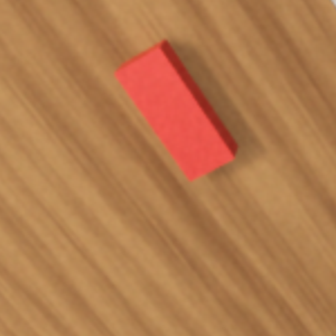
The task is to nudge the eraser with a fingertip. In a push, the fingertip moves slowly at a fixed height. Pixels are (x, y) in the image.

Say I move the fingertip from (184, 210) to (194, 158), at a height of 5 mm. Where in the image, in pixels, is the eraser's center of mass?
(178, 111)

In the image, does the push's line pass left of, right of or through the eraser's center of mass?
Right of it

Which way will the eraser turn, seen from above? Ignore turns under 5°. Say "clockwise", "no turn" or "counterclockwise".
counterclockwise
